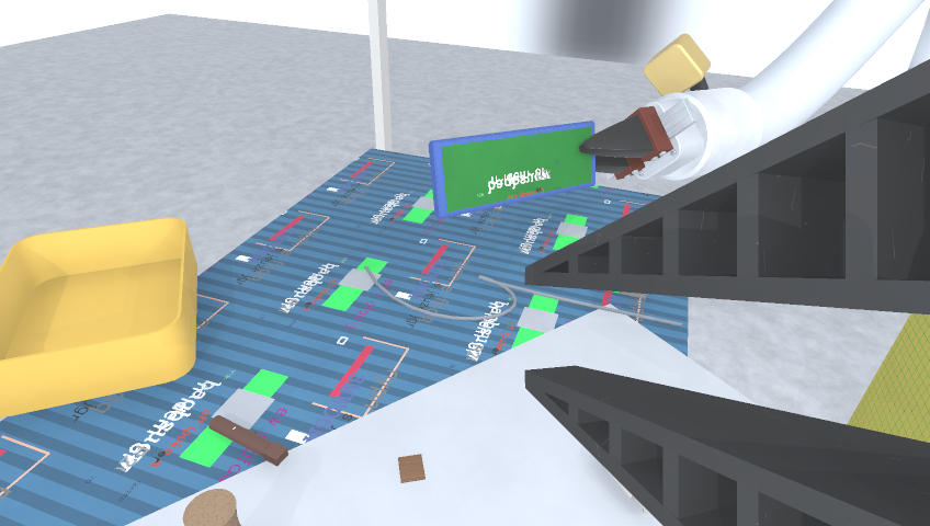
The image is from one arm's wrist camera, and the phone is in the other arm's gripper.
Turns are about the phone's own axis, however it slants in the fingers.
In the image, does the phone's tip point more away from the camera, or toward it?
Toward
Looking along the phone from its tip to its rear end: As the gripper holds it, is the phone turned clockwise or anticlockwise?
Clockwise
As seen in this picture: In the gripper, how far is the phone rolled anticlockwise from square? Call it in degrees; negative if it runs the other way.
-31
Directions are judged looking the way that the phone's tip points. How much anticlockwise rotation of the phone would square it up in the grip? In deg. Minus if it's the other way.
-31
